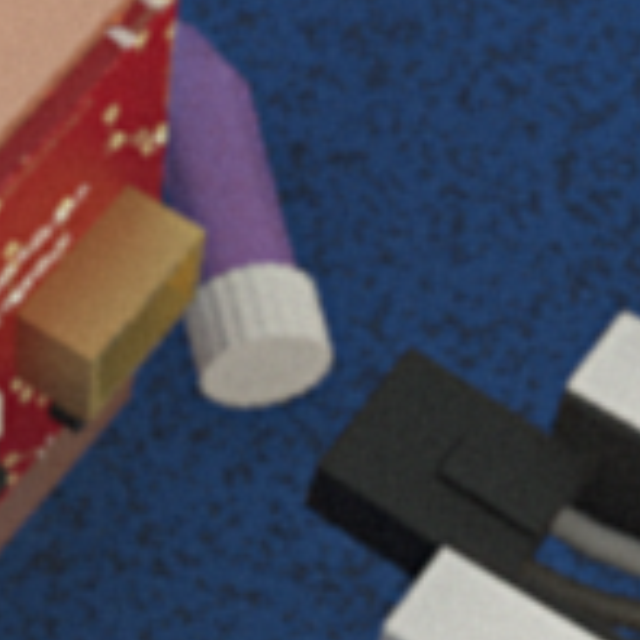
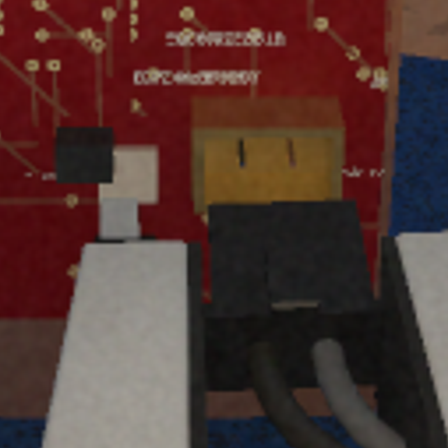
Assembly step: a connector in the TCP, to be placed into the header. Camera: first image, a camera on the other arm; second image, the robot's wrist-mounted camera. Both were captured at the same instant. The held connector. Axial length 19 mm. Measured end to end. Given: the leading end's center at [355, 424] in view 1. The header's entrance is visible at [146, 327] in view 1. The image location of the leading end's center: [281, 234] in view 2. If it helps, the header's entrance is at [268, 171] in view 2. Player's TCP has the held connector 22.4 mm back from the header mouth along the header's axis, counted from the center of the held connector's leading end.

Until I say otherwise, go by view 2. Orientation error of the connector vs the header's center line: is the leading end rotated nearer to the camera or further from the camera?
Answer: nearer
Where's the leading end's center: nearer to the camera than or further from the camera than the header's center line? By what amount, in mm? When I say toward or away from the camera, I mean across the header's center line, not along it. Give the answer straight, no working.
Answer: 4.8 mm nearer
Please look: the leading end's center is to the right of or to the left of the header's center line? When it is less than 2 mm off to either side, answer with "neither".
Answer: neither
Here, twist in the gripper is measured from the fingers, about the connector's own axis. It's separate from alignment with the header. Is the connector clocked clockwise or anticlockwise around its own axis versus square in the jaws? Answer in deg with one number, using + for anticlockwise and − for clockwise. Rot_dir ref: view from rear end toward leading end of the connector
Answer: 0
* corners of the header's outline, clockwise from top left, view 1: [196, 247], [190, 298], [96, 408], [99, 358]
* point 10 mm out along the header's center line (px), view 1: [235, 382]
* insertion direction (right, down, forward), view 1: [-0.79, -0.52, 0.33]
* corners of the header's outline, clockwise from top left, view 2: [203, 138], [333, 137], [330, 202], [203, 203]
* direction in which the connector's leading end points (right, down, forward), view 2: [-0.03, -0.45, 0.89]
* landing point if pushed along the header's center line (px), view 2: [269, 135]
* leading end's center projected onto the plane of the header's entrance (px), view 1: [148, 299]
